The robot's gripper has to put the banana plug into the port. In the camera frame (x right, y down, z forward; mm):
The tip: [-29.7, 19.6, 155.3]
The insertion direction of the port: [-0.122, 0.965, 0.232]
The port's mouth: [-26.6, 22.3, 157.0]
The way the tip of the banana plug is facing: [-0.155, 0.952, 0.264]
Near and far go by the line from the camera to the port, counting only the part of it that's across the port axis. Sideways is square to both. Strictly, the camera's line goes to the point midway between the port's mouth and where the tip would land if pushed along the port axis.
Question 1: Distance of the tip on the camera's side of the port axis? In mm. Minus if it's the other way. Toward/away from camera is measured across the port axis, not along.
+0.6
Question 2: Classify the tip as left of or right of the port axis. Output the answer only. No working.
left
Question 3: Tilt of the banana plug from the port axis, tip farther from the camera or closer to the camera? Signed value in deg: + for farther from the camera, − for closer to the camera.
+2.2
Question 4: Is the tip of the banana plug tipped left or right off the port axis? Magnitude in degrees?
1.6 deg left
